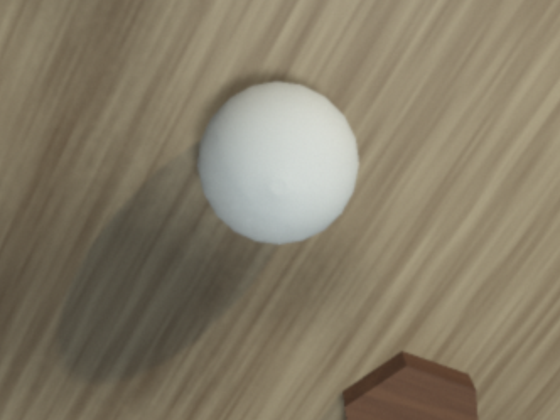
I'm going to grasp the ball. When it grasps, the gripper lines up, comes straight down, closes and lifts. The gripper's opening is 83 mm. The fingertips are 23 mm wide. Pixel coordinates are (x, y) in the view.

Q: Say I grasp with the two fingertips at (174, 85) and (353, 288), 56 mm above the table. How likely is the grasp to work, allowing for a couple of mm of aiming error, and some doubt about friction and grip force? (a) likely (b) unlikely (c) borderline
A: b
